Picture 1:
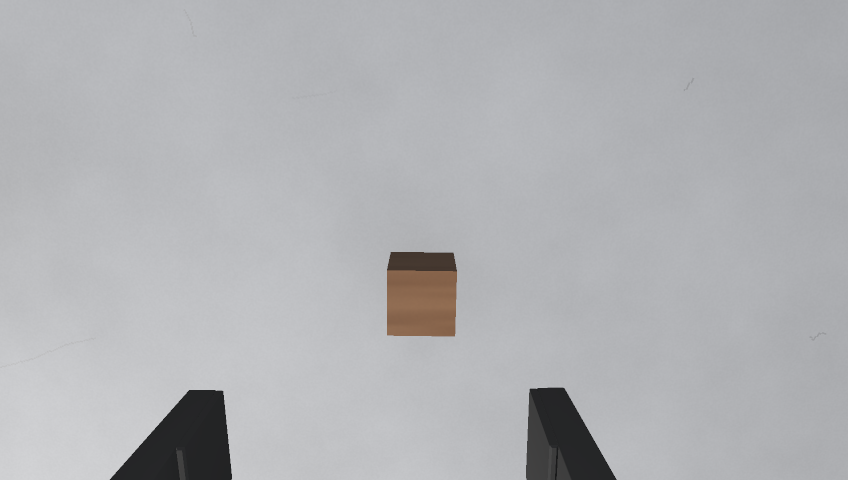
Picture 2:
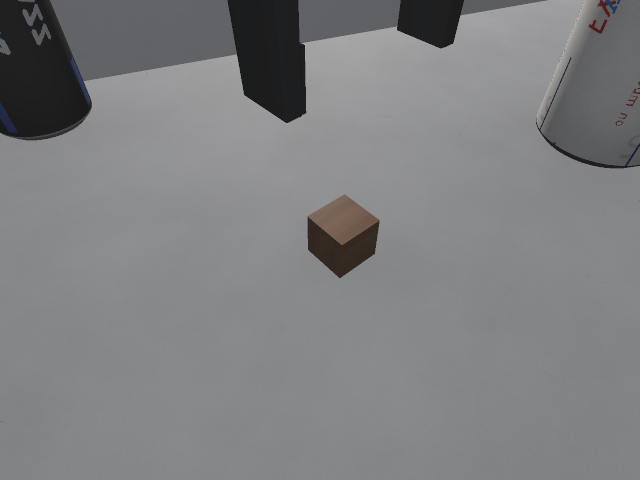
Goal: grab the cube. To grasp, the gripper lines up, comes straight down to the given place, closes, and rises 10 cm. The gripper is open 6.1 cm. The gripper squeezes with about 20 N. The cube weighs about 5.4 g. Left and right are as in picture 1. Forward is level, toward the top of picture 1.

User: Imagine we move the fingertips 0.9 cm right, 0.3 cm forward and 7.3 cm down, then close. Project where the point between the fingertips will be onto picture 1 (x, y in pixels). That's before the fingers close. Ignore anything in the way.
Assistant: [421, 297]

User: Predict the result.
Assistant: It's held firmly, and lifts cleanly.

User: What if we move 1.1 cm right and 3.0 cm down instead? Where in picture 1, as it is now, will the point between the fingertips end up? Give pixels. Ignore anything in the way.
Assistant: [429, 366]

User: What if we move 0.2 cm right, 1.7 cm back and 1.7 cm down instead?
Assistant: [393, 458]

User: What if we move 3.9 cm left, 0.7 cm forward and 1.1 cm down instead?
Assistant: [204, 378]

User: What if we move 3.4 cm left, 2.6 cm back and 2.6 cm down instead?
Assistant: [256, 465]

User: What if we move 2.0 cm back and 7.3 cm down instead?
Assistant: [396, 363]
